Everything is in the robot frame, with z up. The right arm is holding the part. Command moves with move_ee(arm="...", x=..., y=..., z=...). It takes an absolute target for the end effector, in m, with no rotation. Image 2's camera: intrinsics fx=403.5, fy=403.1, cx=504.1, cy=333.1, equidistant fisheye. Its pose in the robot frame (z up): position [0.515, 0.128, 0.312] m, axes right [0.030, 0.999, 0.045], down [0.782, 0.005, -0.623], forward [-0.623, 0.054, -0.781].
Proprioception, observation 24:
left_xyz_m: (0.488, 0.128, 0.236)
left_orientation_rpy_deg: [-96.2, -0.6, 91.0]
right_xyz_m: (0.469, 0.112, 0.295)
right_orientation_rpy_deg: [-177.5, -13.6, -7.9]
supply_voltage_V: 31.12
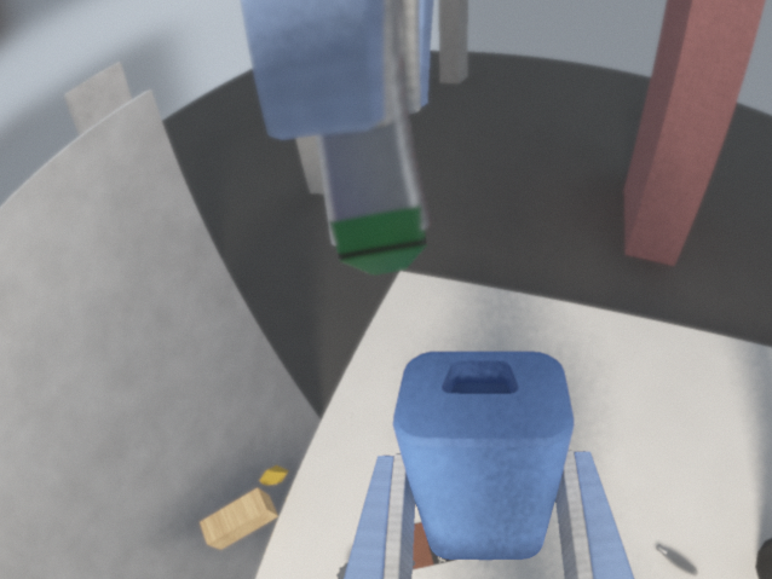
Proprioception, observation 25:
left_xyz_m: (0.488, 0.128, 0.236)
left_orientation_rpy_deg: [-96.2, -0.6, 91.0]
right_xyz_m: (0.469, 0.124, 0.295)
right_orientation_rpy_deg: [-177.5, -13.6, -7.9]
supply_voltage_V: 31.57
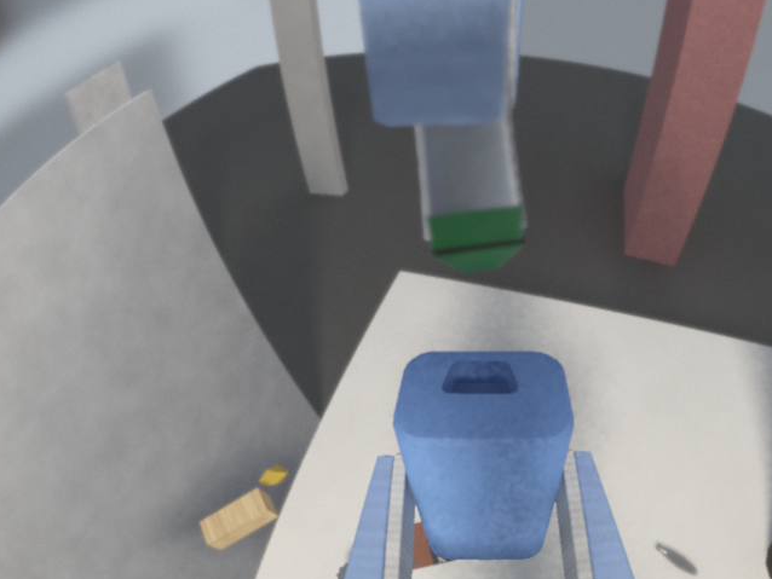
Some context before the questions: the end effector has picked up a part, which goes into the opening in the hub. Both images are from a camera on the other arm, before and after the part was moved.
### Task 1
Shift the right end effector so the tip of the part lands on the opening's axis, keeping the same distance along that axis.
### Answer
move_ee(arm="right", x=0.466, y=0.124, z=0.294)
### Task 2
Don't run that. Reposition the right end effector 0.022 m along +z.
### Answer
move_ee(arm="right", x=0.469, y=0.124, z=0.317)
